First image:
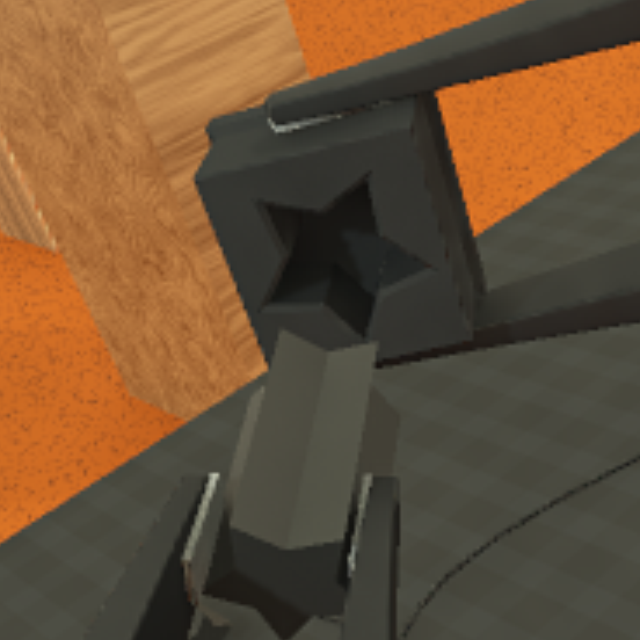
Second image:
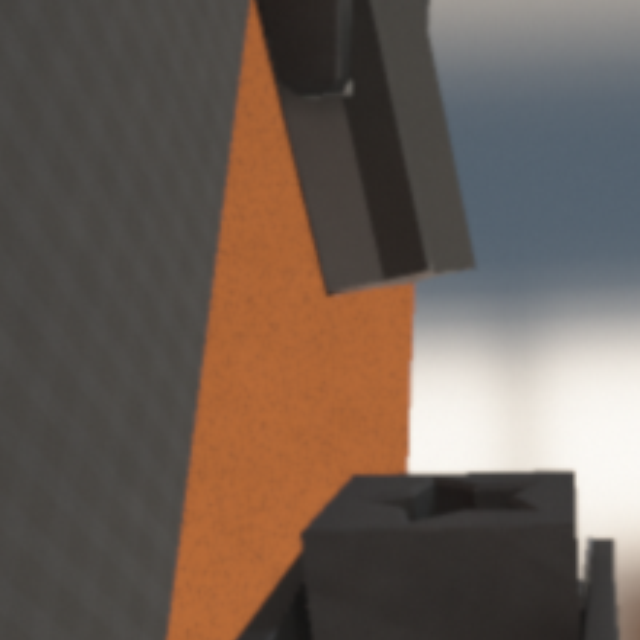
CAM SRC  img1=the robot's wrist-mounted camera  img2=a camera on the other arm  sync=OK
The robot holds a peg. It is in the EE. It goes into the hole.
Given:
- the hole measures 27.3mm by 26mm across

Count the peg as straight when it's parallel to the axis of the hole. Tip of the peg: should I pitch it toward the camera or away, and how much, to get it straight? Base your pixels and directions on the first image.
Away, 9.8°
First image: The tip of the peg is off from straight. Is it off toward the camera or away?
toward
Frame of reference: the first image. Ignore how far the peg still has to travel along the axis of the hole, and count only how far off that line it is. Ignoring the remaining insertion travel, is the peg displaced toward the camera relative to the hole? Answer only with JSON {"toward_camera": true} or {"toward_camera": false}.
{"toward_camera": false}
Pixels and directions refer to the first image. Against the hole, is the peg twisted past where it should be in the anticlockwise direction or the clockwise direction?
clockwise
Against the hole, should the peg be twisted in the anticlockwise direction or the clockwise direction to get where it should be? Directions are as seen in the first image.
anticlockwise
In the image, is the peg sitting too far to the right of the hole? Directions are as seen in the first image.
Yes
